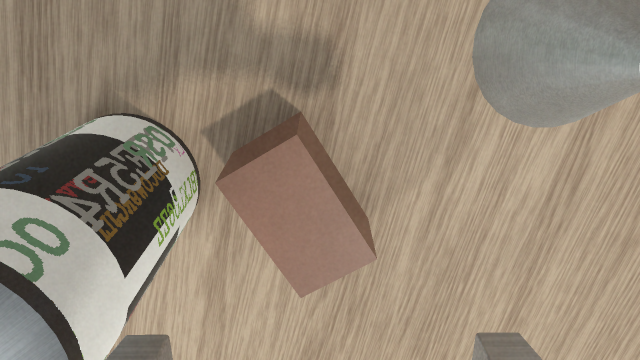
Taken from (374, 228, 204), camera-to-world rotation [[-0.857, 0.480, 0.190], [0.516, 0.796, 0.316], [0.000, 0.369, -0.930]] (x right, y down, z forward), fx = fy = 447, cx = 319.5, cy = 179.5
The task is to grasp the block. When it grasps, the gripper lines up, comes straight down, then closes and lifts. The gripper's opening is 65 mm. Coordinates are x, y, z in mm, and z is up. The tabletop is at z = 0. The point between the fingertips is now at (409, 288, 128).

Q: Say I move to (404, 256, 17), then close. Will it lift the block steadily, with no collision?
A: No.

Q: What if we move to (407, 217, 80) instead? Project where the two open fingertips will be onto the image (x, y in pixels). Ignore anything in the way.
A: (67, 35) and (314, 33)

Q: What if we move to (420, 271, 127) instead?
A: (78, 315) and (388, 313)
